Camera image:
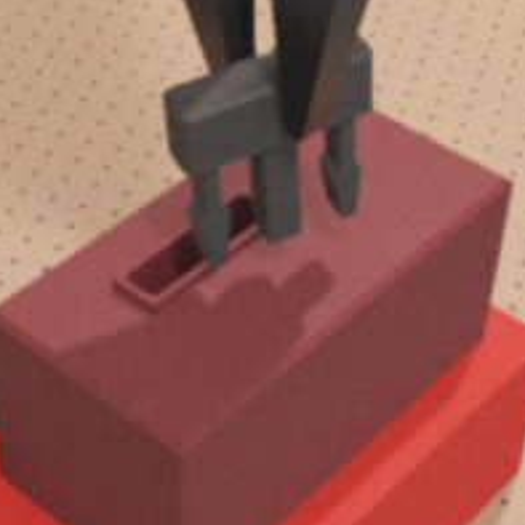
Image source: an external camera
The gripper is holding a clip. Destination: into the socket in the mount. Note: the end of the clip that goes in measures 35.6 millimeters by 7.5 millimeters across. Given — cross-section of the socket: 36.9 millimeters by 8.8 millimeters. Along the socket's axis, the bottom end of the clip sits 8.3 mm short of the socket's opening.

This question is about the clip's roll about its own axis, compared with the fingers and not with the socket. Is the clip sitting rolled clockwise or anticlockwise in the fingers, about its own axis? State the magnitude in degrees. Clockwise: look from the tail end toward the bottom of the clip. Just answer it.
clockwise, 20°
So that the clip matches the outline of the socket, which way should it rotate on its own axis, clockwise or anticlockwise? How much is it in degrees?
anticlockwise, 24°
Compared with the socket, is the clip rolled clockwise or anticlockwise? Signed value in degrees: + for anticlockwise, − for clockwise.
-24
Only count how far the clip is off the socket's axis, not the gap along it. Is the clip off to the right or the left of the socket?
It's off to the right.
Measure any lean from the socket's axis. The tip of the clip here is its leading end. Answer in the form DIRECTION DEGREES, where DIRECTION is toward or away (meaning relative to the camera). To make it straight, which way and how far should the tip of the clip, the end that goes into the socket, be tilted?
toward 5
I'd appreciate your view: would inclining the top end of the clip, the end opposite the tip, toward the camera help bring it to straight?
No
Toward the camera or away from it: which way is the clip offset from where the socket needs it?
Toward
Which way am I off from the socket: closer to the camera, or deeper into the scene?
Closer to the camera.
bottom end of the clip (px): (277, 229)
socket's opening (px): (200, 243)
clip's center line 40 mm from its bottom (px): (268, 75)
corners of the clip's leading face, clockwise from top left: (196, 244), (340, 190), (357, 213), (212, 269)
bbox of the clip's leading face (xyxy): [196, 190, 357, 269]
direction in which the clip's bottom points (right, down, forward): [0.08, 0.72, 0.69]
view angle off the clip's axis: 44°
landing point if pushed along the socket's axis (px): (275, 260)
